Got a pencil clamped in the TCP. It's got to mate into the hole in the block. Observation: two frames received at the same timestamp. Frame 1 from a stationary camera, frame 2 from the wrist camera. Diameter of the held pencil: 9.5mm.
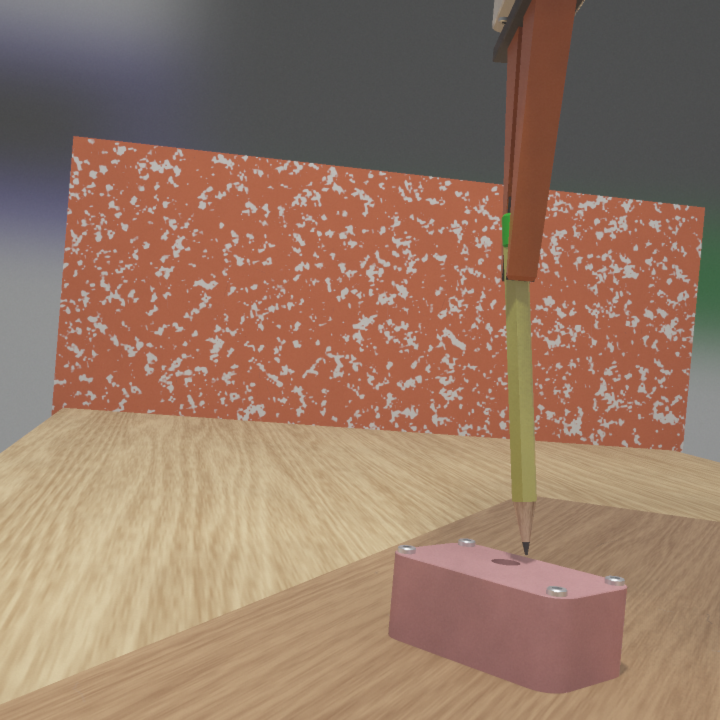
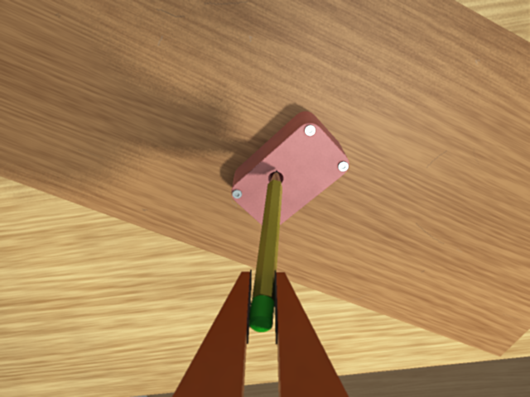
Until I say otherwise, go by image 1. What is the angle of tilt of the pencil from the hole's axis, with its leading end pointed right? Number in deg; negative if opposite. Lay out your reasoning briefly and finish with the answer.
Leading end at [526, 555]
50 mm back along its center line: [521, 413]
If it were straight, that would be at [538, 414]
The difference has a component of 17.2 px left
At about 2.85 px/mm, that's 17.2 / 2.85 = 6.0 mm
Its rear end leans asin(6.0 / 50) = 7° that way, so its leading end points right
Final answer: 7

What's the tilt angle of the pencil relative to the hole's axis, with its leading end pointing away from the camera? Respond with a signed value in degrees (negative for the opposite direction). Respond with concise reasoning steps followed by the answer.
If it were straight, the pencil would be seen about 79° from end-on
It's seen about 82° from end-on
Its rear end leans 82 - 79 = 3° farther from the camera, so its leading end points closer to the camera
Final answer: -3

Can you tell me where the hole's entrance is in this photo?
[505, 562]

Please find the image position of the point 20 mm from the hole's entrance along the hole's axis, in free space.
[510, 506]

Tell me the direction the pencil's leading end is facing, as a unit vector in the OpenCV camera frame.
[0.03, 1.00, -0.05]

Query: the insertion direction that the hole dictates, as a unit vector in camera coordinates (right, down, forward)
[-0.08, 1.00, 0.02]

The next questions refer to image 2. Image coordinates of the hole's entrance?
[275, 178]

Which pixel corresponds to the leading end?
[276, 170]

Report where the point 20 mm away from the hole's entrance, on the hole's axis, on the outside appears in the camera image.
[276, 191]

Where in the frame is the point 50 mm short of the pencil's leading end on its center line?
[271, 215]

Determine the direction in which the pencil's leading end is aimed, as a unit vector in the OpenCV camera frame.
[0.08, -0.55, 0.83]

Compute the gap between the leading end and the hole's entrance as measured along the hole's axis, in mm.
3.2 mm

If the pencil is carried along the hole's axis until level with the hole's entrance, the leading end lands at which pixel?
[276, 168]

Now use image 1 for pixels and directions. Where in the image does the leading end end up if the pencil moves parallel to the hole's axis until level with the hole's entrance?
[525, 564]

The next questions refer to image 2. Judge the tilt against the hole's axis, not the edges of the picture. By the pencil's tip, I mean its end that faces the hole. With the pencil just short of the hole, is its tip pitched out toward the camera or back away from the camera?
Out toward the camera

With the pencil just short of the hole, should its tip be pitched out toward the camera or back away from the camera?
Back away from the camera
